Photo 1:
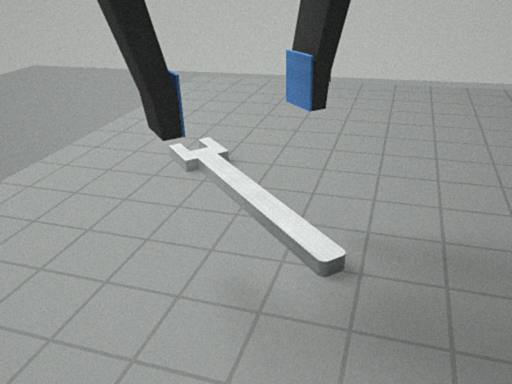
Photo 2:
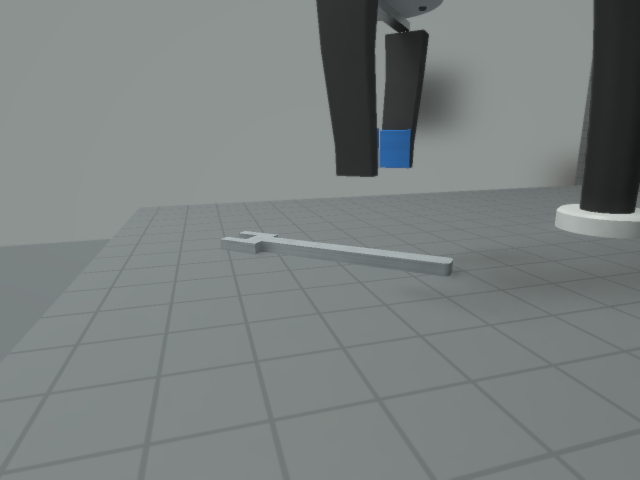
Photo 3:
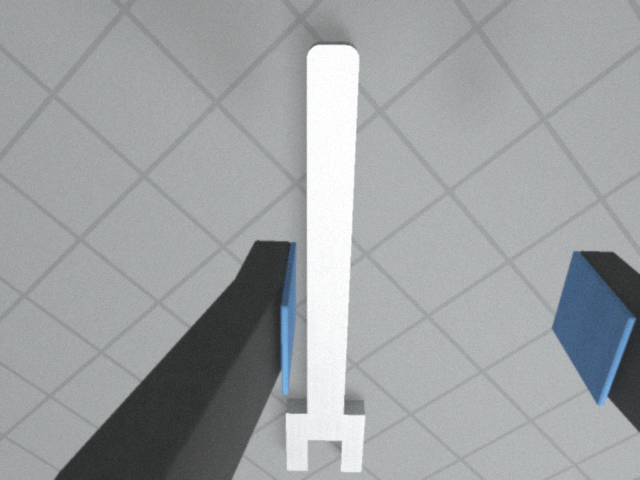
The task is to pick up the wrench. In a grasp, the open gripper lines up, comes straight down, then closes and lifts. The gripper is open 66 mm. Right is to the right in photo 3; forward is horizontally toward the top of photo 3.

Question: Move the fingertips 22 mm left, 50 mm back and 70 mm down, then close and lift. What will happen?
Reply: It's held firmly, and lifts cleanly.
